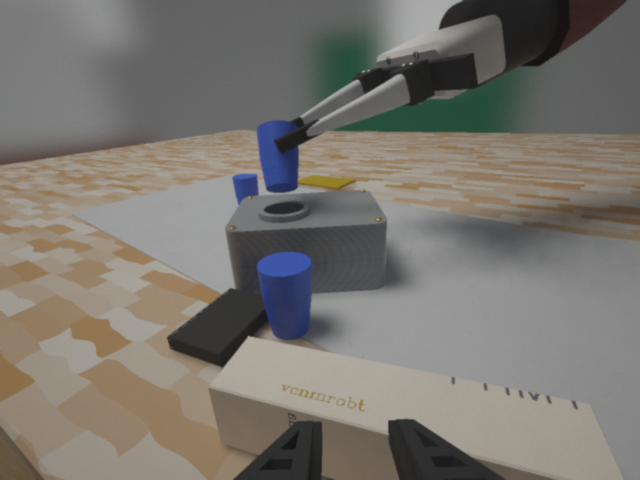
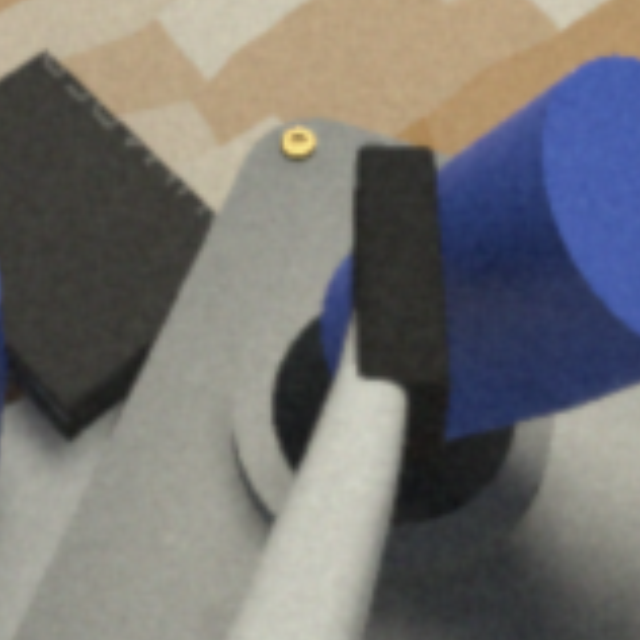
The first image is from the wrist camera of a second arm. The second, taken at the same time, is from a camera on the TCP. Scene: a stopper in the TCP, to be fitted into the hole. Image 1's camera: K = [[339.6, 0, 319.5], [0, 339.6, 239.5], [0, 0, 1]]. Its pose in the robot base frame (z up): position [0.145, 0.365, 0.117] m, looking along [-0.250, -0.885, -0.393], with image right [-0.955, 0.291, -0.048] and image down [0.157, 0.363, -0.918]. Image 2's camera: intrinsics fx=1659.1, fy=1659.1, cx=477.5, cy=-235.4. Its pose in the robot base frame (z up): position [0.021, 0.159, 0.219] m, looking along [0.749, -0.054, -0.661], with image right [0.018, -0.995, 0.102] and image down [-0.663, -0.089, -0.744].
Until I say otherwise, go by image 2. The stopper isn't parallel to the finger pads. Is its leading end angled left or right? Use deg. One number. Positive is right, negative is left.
-31

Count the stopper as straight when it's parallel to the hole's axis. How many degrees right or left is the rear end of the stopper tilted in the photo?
31° right.

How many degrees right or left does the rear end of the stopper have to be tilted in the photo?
31° left.

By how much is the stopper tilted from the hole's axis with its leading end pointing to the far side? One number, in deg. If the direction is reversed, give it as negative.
4

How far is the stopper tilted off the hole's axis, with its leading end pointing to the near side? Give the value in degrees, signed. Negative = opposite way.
-4

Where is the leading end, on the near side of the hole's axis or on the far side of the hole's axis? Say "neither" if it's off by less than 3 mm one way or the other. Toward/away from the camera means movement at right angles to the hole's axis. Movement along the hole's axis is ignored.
neither
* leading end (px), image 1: [282, 188]
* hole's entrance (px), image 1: [283, 208]
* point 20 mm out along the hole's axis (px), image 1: [281, 177]
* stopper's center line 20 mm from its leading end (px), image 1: [279, 158]
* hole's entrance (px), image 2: [395, 401]
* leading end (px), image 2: [405, 338]
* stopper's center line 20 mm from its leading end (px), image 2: [525, 273]
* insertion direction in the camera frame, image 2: [-0.10, 0.74, 0.66]
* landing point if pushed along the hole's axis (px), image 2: [396, 401]
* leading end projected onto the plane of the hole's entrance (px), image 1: [283, 207]
